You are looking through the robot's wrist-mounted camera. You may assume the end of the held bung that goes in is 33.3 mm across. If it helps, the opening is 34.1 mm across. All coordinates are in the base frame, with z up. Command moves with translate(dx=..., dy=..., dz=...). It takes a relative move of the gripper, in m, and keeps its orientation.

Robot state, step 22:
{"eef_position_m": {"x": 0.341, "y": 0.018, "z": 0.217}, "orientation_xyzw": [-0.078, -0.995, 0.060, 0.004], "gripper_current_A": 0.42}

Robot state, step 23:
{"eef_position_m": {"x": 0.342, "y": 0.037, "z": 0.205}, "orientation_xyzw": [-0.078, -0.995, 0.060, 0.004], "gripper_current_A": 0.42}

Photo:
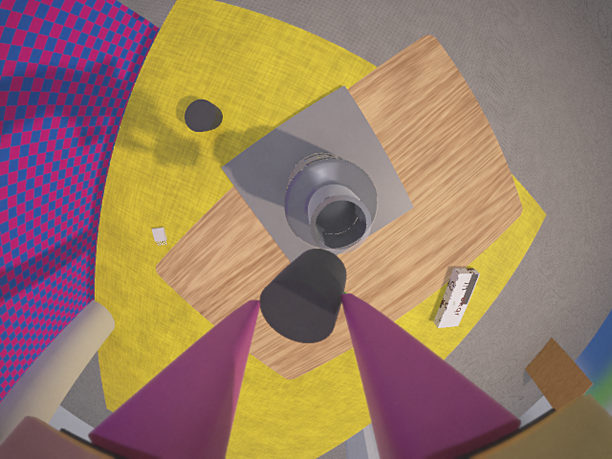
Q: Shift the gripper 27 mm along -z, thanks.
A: translate(dx=0.000, dy=0.000, dz=-0.027)
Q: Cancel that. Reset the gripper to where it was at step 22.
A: translate(dx=-0.001, dy=-0.019, dz=0.012)
